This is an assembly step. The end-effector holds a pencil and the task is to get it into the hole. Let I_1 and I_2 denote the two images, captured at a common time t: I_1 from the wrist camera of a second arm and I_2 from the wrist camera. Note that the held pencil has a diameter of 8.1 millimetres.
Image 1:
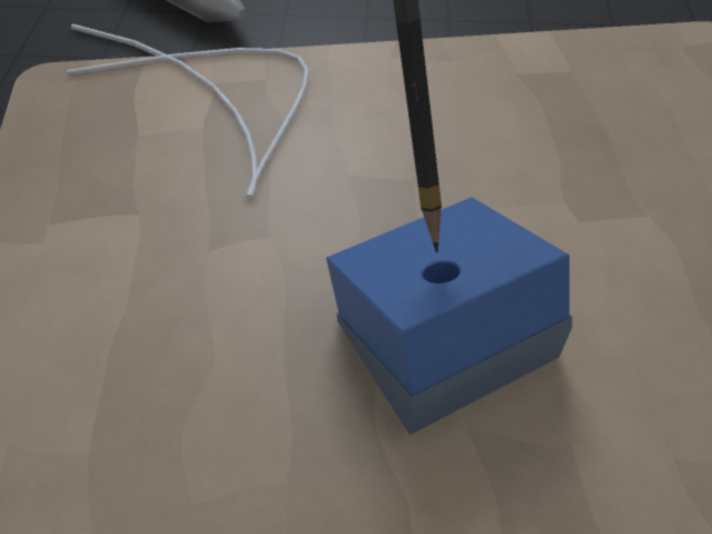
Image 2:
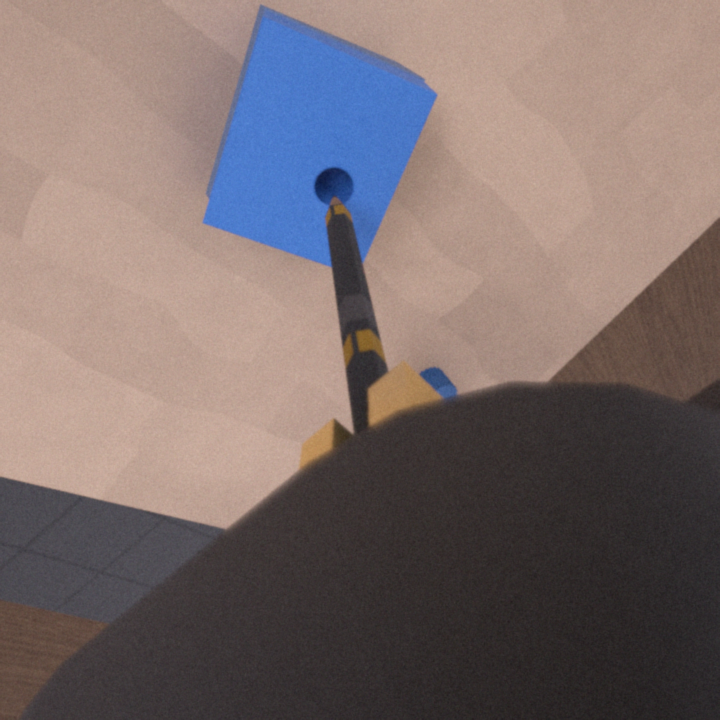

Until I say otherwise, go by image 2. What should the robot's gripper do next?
It's lined up and straight, so push it straight in.
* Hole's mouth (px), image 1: (440, 271)
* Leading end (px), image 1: (436, 252)
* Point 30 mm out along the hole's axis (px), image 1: (431, 197)
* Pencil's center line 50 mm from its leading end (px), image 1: (420, 118)
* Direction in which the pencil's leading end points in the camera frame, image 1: [0.17, 0.83, 0.54]
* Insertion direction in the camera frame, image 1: [0.17, 0.83, 0.54]
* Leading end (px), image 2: (334, 196)
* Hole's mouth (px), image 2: (334, 187)
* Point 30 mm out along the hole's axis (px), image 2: (339, 217)
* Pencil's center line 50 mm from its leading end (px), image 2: (345, 255)
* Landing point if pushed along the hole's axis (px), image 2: (332, 188)
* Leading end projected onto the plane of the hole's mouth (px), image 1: (439, 271)
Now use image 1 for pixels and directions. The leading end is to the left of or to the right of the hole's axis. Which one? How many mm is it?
Left, 0.5 mm
